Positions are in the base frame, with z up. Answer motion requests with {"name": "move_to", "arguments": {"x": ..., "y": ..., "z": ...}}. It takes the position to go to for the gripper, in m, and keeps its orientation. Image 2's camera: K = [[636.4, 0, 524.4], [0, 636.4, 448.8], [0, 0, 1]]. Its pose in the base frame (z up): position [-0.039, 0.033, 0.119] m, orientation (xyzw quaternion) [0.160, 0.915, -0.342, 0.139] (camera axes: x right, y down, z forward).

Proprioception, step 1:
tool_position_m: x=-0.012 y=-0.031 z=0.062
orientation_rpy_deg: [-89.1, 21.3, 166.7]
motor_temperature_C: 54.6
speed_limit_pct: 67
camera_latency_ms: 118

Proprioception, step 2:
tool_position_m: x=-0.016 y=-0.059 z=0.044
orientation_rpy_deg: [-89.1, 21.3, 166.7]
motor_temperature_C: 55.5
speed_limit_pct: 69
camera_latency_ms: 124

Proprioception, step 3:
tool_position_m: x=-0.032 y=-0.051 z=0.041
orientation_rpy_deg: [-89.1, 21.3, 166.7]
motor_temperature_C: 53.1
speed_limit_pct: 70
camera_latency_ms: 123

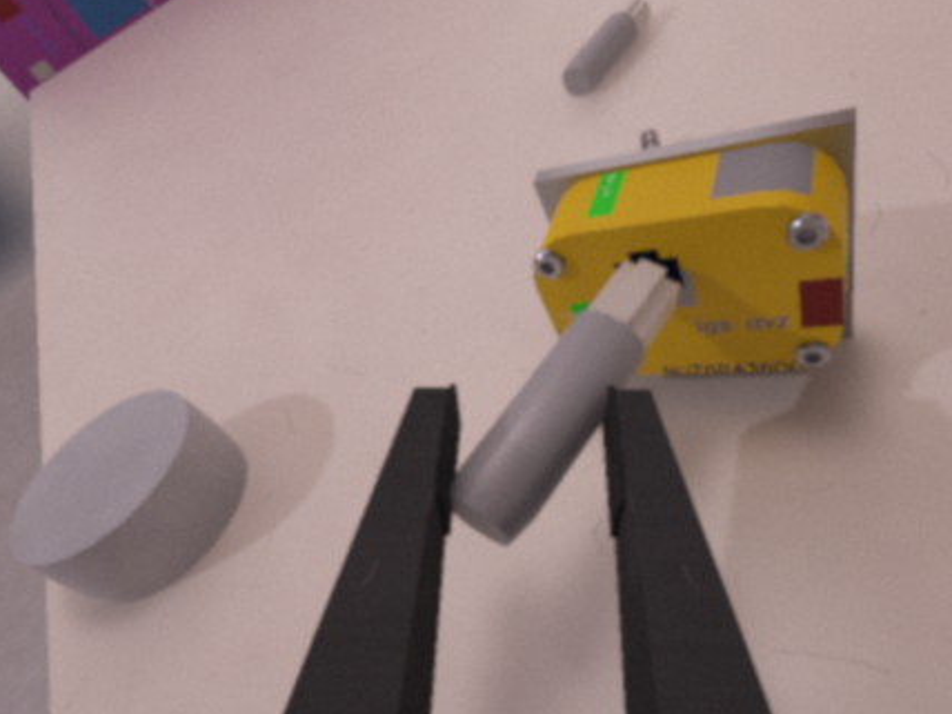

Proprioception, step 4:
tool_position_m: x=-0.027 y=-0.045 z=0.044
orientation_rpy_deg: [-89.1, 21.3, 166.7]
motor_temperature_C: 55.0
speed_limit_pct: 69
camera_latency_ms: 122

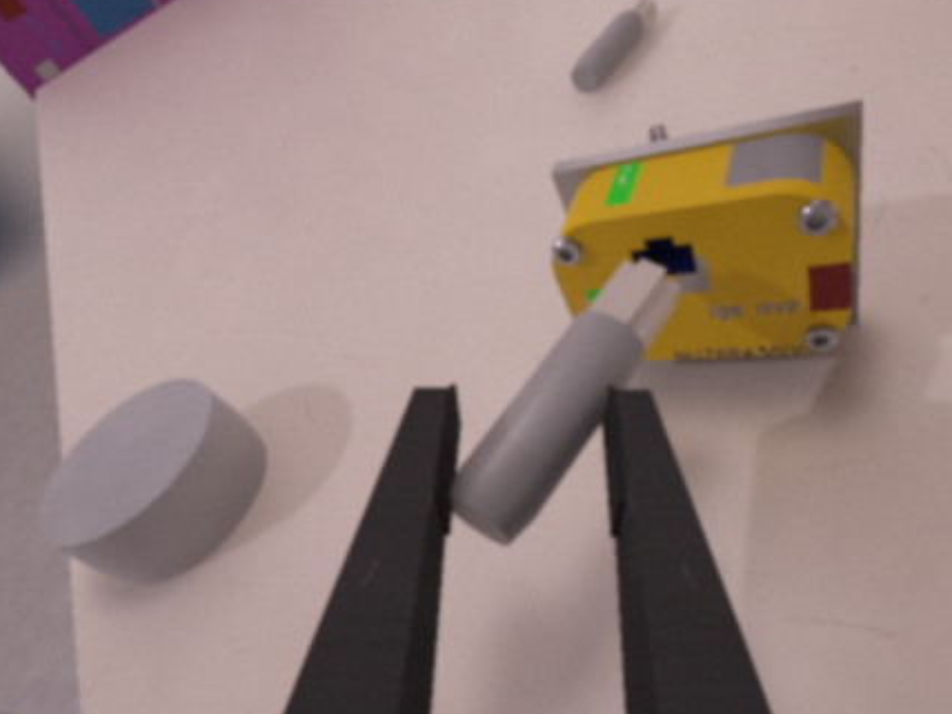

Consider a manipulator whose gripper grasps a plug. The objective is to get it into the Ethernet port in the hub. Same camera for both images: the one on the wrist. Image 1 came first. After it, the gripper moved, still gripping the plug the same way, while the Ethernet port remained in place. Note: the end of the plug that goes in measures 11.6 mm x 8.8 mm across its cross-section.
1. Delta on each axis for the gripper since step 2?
x=-0.011 y=0.014 z=0.000
